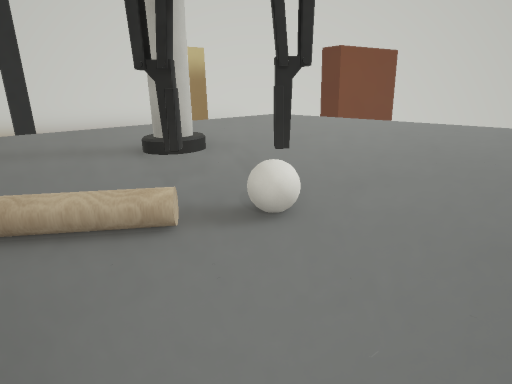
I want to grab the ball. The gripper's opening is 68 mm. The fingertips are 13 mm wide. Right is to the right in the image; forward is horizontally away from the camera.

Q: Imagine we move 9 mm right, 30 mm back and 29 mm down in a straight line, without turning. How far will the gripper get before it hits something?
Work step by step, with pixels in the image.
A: Path of the gripper's tip: (227, 148) to (239, 198)
Height above the table: 41 mm to 12 mm
After 12 mm, a finger hits the ball at (280, 161).
Answer: About 12 mm
